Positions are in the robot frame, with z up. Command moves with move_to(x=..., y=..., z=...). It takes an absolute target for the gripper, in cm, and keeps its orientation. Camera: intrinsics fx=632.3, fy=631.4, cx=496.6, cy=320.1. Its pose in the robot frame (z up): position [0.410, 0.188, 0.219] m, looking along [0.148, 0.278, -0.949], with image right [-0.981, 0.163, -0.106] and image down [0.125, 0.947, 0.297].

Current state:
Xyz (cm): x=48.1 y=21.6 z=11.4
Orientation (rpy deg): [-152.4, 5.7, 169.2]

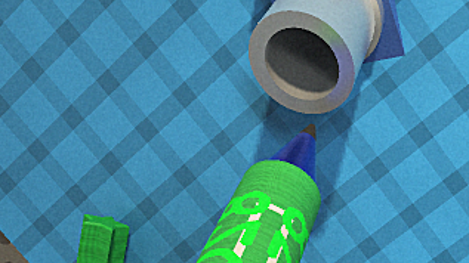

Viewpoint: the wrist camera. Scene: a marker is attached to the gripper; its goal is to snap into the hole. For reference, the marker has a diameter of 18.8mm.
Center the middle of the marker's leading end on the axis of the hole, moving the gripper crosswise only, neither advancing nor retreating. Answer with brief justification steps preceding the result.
Now at x=48.1 y=21.6 z=11.4
Move by x=-0.3 y=-1.4 z=0.7
x: 48.1 - 0.3 = 47.8
y: 21.6 - 1.4 = 20.2
z: 11.4 + 0.7 = 12.1
Final answer: move_to(x=47.8, y=20.2, z=12.1)
